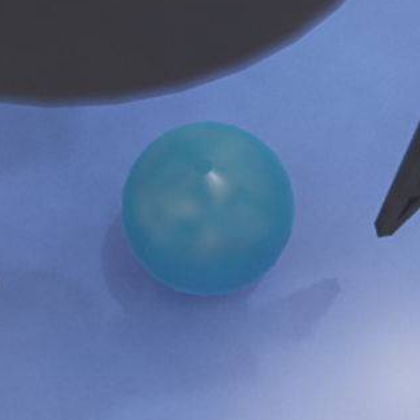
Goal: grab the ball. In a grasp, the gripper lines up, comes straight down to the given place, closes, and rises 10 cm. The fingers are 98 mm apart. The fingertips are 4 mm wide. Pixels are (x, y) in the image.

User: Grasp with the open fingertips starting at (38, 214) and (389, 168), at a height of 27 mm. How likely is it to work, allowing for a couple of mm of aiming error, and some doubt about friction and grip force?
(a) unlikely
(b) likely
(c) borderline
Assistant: b
